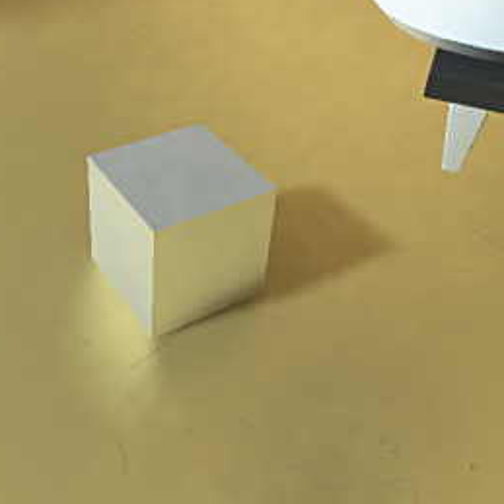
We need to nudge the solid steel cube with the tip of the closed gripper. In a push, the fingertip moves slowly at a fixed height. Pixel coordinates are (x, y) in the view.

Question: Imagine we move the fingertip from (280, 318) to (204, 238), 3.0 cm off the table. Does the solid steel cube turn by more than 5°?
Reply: No
